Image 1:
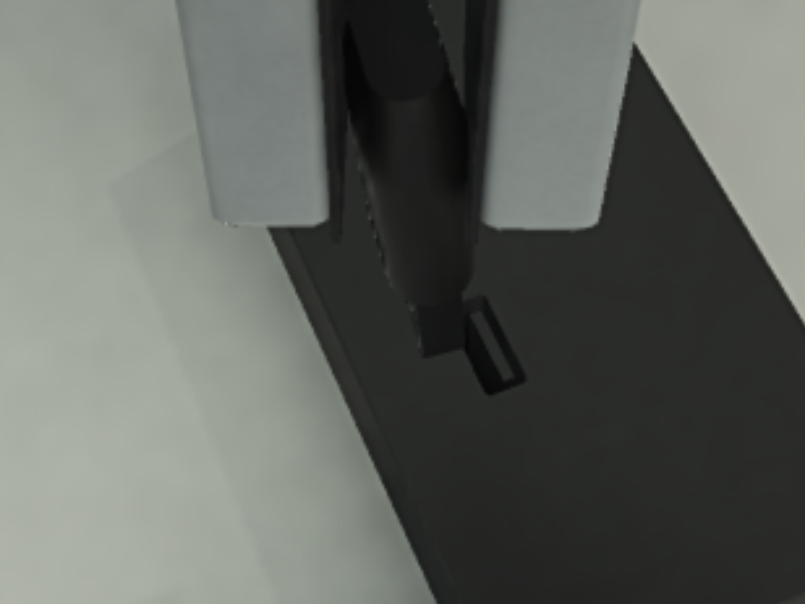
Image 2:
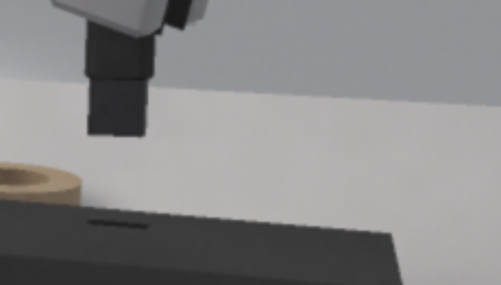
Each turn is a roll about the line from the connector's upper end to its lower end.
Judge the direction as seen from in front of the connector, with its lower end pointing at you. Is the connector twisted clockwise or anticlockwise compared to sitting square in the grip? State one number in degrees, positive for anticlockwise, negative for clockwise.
-15.3
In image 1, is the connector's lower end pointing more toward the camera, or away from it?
away
